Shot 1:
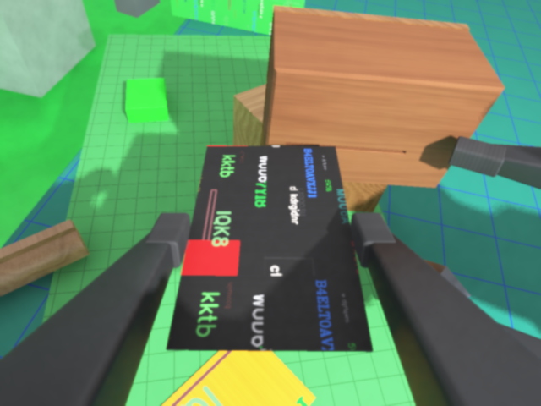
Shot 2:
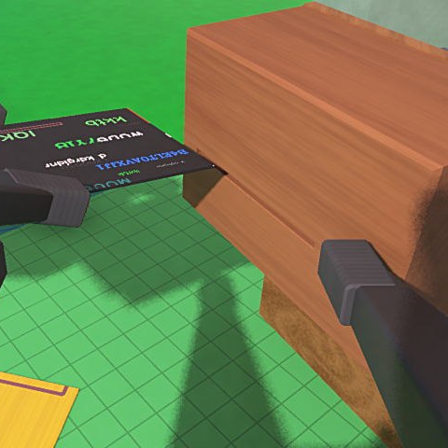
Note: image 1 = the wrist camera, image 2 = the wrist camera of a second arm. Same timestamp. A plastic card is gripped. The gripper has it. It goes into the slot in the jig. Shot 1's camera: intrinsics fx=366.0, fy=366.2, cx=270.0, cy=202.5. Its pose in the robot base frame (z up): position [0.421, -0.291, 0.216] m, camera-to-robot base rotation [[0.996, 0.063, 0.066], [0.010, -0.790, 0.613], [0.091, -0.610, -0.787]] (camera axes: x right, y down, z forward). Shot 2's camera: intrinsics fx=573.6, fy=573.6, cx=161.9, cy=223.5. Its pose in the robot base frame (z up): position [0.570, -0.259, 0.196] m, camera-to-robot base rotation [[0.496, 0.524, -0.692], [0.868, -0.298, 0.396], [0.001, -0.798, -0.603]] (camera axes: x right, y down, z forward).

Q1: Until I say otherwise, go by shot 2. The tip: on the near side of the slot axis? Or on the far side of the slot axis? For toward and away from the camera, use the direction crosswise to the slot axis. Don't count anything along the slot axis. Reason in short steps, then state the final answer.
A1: Shot 2: tip at [166, 134], slot at [247, 192]
Shot 1: tip at [271, 146], slot at [346, 148]
Let g be the gap along the axis, d the offset away from shot 2's camera, and s the offset downward in shot 2
s ≈ -23.6 mm
In shot 2 it looks 18.2 mm out along the axis: 0.84 g + 0.53 d + 0.05 s = 18.2
In shot 1 it looks -30.3 mm across the axis (right is positive): -0.97 d + 0.26 s = -30.3
Solving: g = 7.4 mm, d = 24.9 mm
Final answer: Far side
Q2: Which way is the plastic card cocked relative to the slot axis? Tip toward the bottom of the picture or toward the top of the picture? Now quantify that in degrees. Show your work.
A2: Tip at [166, 134]
50 mm back along its center line: [10, 160]
If it were straight, that would be at [12, 176]
The difference has a component of 15.2 px toward the top of the picture
At about 3.62 px/mm, that's 15.2 / 3.62 = 4.2 mm
Its rear end leans asin(4.2 / 50) = 5° that way, so its tip points toward the bottom of the picture
Final answer: 5° down
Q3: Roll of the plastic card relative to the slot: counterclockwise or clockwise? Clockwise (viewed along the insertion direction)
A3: Counterclockwise
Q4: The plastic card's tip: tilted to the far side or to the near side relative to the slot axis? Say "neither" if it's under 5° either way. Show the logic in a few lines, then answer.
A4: Tip at [166, 134]
50 mm back along its center line: [10, 160]
If it were straight, that would be at [12, 176]
The difference has a component of 2.0 px to the near side
At about 0.75 px/mm, that's 2.0 / 0.75 = 2.7 mm
Its rear end leans asin(2.7 / 50) = 3° that way, so its tip points to the far side
Final answer: neither
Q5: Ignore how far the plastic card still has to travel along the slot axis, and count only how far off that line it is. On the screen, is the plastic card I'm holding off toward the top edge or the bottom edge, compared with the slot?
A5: top
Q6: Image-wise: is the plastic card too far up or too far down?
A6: Too far up
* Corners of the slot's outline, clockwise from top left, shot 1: [287, 142], [404, 151], [403, 153], [286, 145]
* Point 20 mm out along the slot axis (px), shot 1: [351, 181]
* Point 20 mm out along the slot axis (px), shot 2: [188, 212]
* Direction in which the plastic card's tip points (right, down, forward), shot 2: [0.87, -0.21, 0.45]
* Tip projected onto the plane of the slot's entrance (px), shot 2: [185, 129]
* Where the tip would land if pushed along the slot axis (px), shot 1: [271, 135]
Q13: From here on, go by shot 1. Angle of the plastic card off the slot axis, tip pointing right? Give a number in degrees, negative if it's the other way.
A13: -1
